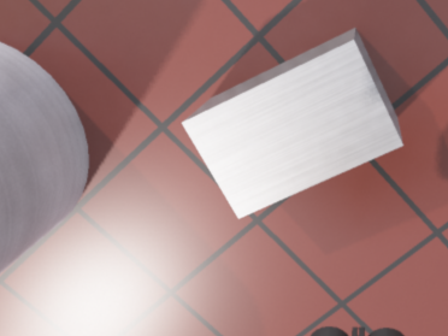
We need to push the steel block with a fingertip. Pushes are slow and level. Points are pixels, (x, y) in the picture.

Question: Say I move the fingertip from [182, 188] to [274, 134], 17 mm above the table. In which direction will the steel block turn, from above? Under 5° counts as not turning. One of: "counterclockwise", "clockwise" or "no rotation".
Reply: no rotation
